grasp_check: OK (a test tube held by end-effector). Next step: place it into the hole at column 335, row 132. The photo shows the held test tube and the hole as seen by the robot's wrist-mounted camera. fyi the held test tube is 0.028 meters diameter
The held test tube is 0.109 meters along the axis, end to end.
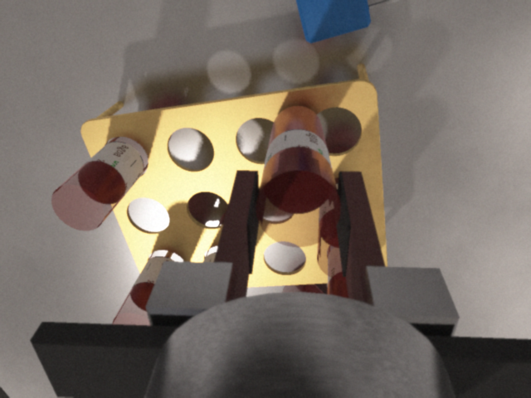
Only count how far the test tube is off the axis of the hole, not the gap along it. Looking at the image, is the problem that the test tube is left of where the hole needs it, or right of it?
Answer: It's left of it.
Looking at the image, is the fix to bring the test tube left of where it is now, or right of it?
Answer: The fix is to bring it right.
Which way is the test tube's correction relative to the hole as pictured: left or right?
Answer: Right
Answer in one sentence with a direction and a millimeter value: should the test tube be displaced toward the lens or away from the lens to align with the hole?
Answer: It should be displaced 1.2 mm away from the lens.
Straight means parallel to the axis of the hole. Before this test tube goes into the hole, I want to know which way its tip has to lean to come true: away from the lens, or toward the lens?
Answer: Toward the lens
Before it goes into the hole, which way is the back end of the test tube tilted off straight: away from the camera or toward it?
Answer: The back end is tilted 8° toward the camera.
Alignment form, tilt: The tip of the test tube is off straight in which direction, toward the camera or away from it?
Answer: The tip is off straight by 8° away from the camera.
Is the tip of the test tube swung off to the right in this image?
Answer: No.
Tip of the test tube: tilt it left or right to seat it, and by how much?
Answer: Right by 4°
